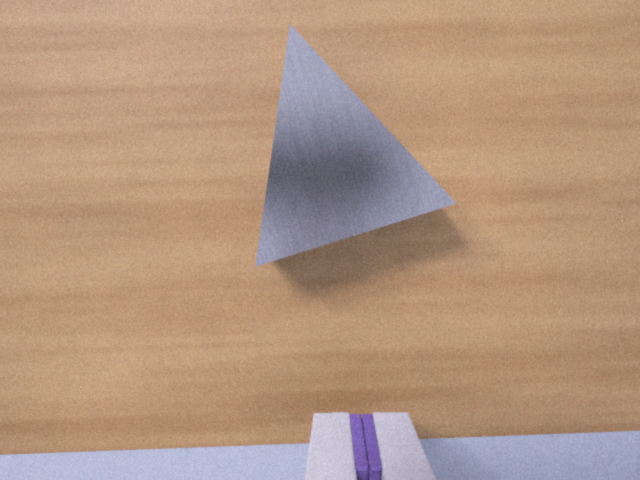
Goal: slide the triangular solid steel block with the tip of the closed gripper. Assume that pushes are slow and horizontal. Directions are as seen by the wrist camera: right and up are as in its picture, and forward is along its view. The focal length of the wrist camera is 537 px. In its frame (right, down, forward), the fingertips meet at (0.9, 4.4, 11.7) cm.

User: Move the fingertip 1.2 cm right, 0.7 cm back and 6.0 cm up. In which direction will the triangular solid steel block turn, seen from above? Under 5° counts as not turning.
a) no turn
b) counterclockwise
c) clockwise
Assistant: b

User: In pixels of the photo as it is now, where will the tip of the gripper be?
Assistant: (420, 163)

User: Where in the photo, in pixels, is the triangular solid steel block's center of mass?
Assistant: (332, 167)
